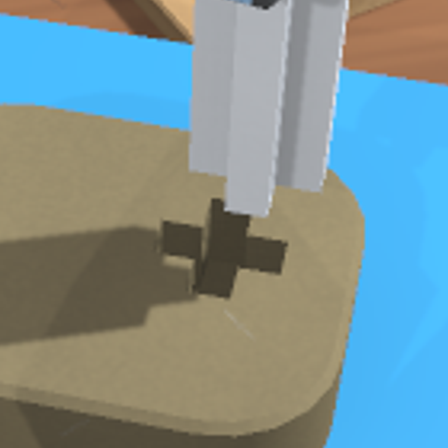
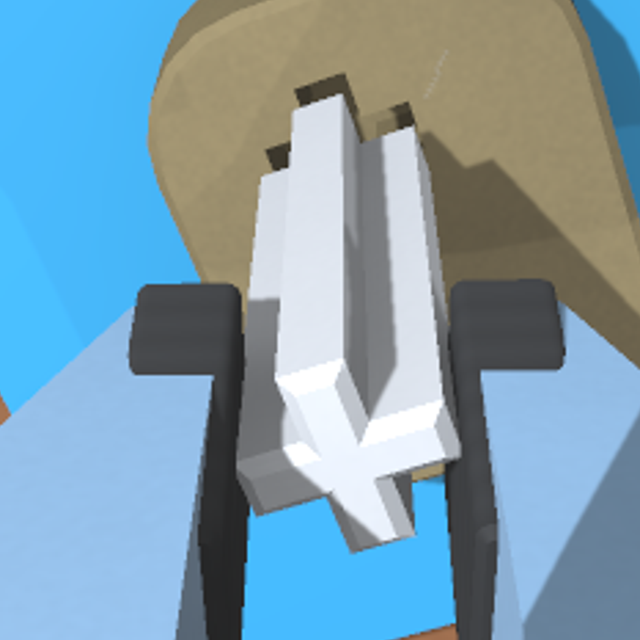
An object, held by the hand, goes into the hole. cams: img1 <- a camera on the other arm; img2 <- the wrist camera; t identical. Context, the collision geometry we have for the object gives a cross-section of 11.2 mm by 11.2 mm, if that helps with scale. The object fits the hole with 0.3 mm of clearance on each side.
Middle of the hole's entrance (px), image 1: (220,247)
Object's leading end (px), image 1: (257,173)
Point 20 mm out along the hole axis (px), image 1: (230,81)
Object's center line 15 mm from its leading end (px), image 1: (269,35)
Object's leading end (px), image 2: (344,169)
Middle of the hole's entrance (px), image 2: (344,149)
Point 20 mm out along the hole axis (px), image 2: (345,265)
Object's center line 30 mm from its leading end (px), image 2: (346,390)
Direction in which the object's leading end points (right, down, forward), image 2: [0.01, -0.51, 0.86]
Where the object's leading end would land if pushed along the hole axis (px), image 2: (344,111)
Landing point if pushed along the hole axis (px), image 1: (250,260)
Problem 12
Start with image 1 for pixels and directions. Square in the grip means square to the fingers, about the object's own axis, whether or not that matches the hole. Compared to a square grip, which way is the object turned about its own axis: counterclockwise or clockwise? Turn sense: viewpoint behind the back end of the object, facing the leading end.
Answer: Counterclockwise
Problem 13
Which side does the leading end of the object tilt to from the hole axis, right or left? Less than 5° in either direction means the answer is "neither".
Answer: neither
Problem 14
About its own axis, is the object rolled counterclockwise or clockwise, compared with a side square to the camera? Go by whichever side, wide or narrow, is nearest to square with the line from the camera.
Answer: Clockwise
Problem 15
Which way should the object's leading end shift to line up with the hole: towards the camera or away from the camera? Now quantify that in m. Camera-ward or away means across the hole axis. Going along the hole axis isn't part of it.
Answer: Away, 0.0014 m
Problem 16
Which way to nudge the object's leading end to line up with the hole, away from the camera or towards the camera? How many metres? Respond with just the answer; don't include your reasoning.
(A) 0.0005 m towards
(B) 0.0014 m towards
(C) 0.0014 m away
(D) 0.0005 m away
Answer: C
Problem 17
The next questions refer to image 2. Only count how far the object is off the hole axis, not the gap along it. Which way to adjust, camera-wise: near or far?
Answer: Far.
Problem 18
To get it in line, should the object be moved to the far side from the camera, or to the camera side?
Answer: To the far side from the camera, 3.1 mm.
